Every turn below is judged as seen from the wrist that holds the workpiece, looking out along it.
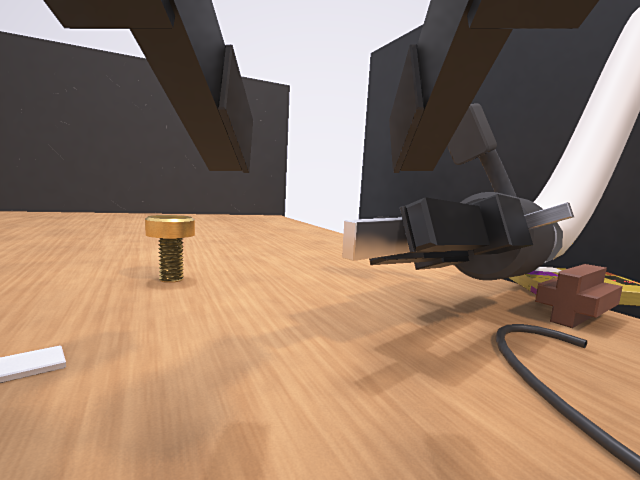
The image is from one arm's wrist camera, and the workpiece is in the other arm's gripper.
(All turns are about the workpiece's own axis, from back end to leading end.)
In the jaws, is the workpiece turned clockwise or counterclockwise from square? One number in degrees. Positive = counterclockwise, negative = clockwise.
24
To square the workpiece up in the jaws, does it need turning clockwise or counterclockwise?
Clockwise
